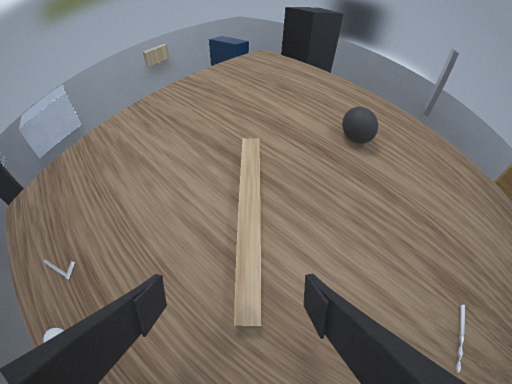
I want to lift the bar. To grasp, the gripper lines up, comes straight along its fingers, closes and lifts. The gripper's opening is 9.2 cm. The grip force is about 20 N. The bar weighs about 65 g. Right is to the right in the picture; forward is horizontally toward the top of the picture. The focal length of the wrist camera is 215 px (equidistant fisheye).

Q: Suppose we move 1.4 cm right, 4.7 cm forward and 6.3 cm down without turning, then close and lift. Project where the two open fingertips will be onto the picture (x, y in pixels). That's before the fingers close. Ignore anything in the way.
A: (206, 255) and (299, 253)

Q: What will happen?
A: It's held firmly, and lifts cleanly.

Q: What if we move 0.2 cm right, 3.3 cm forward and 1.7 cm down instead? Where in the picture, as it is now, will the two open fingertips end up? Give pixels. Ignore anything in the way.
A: (180, 253) and (297, 252)

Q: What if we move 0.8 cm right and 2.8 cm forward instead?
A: (180, 253) and (311, 251)

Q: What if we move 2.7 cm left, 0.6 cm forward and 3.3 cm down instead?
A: (150, 285) and (259, 290)

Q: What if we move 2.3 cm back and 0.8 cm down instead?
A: (166, 324) and (303, 325)

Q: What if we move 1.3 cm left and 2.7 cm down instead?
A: (161, 294) and (279, 296)

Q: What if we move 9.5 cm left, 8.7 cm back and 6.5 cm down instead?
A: (100, 363) and (182, 383)

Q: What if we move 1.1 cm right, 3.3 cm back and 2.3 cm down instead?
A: (185, 338) and (312, 335)

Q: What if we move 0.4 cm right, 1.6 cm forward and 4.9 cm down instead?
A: (191, 282) and (294, 281)
